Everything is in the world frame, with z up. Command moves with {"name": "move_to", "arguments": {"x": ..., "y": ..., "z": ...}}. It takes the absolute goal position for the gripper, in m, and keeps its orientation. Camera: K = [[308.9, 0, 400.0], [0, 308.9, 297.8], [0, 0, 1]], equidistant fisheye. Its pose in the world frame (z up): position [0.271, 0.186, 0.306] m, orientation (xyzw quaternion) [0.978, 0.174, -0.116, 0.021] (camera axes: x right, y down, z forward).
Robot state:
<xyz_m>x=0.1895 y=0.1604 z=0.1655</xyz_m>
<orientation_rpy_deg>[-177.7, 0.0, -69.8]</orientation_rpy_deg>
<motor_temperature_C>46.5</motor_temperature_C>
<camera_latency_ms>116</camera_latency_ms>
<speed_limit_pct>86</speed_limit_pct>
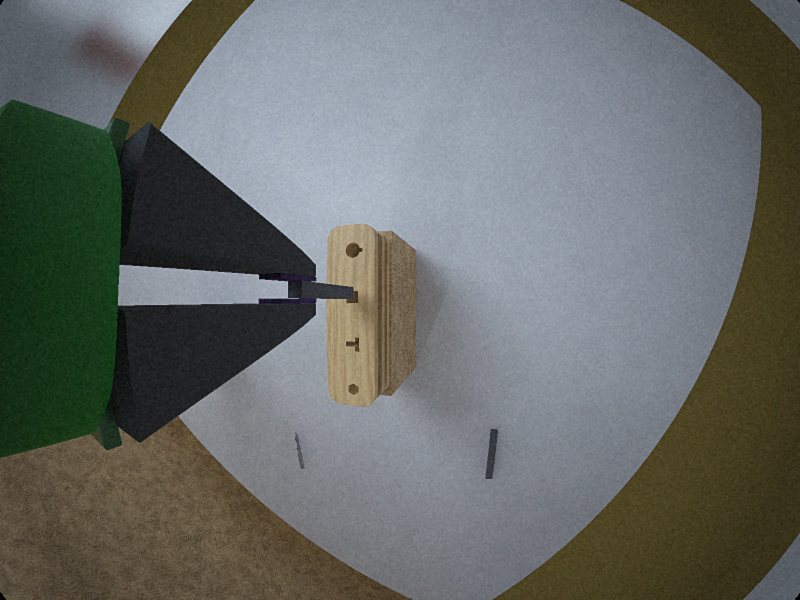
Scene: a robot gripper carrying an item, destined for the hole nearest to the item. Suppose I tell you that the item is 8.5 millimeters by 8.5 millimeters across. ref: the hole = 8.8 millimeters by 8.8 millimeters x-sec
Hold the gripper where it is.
{"name": "move_to", "arguments": {"x": 0.1895, "y": 0.1604, "z": 0.1655}}
